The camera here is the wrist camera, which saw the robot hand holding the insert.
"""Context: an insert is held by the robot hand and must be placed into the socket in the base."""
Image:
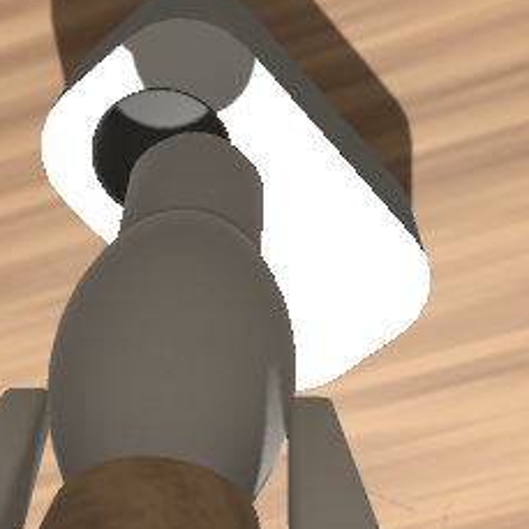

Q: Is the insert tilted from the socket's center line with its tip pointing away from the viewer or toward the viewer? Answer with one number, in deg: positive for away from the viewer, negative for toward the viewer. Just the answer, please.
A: -12
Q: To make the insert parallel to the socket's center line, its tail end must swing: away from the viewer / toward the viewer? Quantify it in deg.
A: 12° toward
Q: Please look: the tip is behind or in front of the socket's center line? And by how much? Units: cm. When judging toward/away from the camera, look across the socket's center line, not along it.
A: 0.5 cm in front
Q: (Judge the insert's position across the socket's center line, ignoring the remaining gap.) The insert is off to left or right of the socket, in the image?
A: Right
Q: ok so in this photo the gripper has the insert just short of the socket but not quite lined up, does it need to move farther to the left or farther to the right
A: farther to the left
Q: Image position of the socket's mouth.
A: (162, 156)
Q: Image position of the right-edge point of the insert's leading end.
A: (251, 189)
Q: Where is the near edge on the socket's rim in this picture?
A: (175, 93)
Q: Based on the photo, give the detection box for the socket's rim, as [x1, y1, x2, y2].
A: [95, 91, 229, 217]
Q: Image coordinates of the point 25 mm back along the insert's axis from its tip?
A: (183, 298)
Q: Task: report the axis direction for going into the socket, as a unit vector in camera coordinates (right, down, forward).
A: [0.02, -0.44, 0.90]
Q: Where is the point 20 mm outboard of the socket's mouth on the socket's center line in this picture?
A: (148, 208)
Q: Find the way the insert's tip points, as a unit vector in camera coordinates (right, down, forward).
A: [0.03, -0.62, 0.79]
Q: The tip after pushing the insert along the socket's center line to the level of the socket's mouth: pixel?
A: (205, 134)
